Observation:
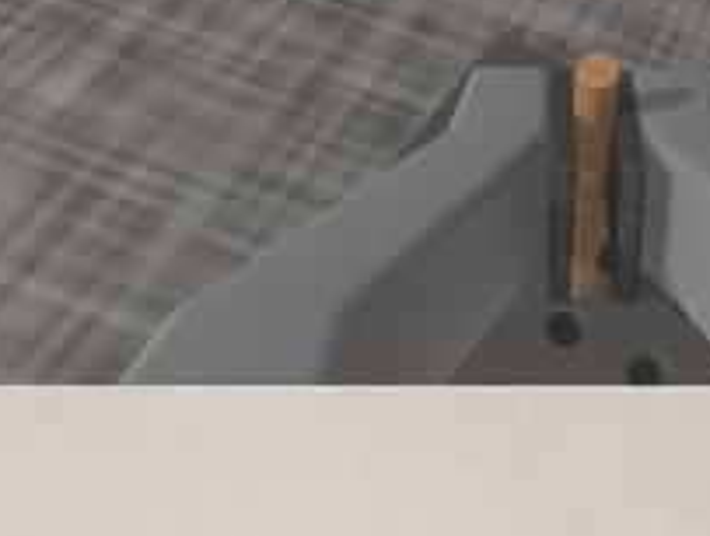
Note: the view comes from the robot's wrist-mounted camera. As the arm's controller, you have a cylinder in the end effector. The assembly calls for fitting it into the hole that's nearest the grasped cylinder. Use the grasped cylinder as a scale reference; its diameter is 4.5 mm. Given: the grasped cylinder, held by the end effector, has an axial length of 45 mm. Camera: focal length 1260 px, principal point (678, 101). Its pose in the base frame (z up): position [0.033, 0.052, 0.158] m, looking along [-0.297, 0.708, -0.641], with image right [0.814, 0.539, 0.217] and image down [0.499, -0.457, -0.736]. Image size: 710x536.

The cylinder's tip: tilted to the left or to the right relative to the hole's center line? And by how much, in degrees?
0.1° right
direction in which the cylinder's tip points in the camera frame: [-0.11, 0.60, 0.79]
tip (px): (577, 281)

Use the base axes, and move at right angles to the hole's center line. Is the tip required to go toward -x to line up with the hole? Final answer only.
no

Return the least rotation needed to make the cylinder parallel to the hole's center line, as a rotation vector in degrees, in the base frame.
[0, 0, 0]
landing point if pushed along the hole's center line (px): (575, 300)
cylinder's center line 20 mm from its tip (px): (585, 200)

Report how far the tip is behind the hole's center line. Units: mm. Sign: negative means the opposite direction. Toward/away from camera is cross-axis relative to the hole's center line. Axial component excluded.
4.1

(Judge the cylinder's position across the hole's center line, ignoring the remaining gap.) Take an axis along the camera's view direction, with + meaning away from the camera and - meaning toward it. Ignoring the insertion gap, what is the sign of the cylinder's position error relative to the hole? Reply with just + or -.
+

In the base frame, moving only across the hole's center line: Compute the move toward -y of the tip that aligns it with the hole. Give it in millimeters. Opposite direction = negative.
3.8
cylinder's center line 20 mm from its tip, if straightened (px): (585, 200)
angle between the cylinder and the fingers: 61.8°

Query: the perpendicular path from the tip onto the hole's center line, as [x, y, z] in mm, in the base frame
[1.6, -3.8, -0.9]
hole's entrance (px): (566, 327)
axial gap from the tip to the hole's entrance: 5.3 mm
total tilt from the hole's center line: 0.1°
